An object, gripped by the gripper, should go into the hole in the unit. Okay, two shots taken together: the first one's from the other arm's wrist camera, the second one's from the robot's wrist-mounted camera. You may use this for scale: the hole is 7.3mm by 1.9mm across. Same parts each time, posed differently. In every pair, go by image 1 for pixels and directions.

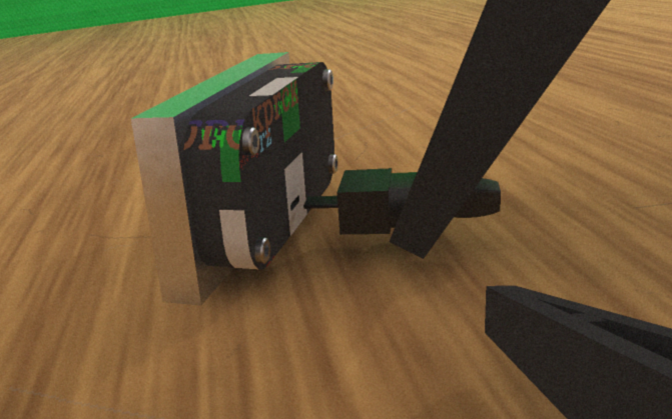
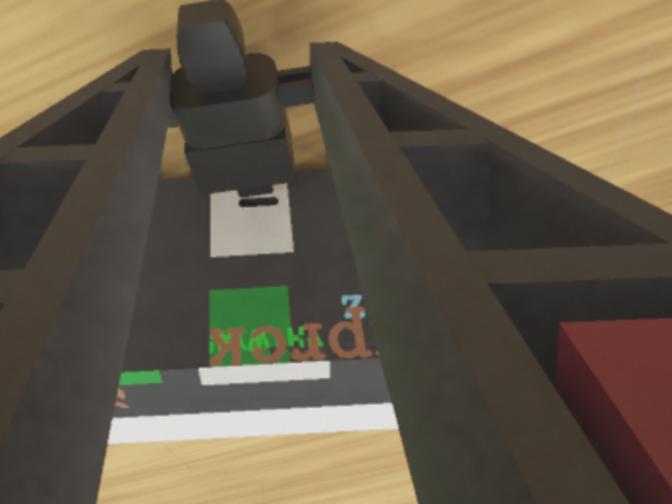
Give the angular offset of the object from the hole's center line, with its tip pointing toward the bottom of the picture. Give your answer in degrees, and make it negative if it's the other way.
3
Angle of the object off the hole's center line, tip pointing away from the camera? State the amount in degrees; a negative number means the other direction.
-6
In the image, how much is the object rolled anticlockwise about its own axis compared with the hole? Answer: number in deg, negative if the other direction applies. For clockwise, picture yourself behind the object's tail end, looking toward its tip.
0

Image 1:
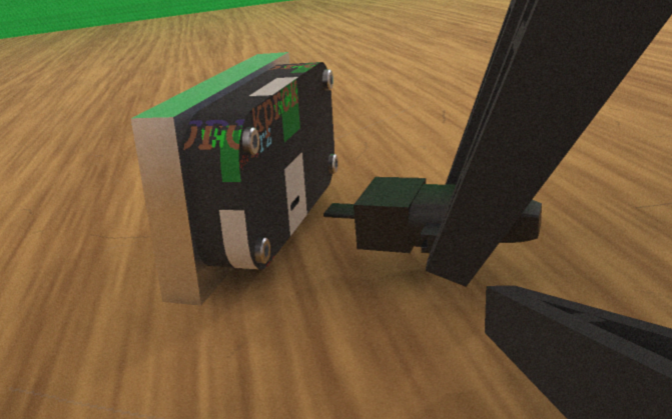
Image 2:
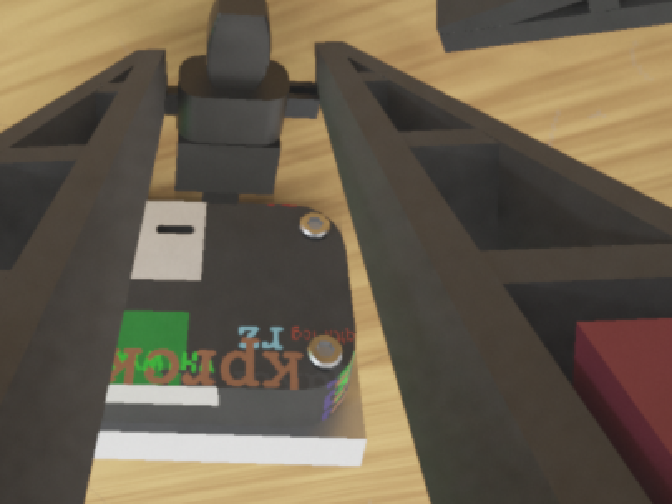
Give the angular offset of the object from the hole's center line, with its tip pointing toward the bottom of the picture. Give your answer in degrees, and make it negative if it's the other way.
-1
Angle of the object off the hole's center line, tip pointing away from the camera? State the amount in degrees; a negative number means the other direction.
5
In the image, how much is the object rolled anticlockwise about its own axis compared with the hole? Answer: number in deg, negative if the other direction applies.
2

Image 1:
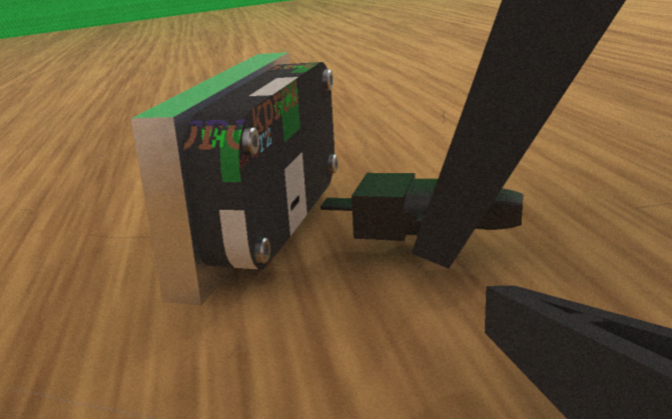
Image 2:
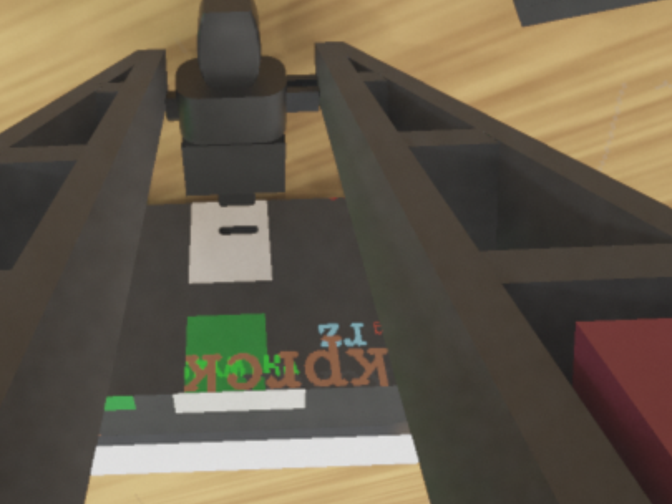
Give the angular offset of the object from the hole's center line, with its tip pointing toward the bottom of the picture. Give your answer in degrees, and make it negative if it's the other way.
0
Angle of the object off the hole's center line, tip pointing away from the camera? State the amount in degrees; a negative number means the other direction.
0
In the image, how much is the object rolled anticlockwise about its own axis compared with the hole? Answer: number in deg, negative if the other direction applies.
0

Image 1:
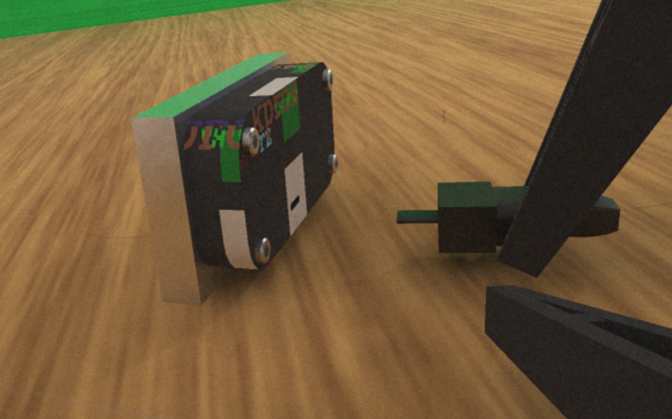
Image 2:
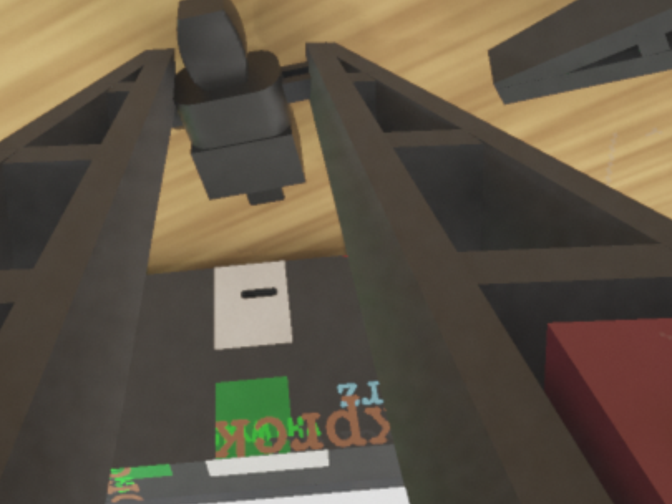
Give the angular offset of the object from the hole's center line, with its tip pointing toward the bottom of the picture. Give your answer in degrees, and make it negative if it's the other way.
3
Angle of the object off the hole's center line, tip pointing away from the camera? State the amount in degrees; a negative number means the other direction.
-7
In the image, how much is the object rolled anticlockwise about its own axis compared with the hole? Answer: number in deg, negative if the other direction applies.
-1
